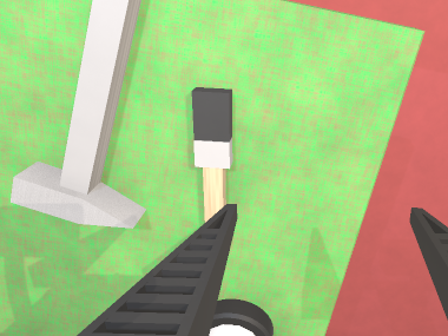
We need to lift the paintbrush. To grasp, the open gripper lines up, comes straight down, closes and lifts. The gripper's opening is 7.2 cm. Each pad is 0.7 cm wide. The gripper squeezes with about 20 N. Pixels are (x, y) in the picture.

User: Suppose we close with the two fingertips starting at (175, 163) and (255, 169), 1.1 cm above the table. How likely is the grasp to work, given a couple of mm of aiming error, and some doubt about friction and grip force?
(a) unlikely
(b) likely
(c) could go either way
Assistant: c
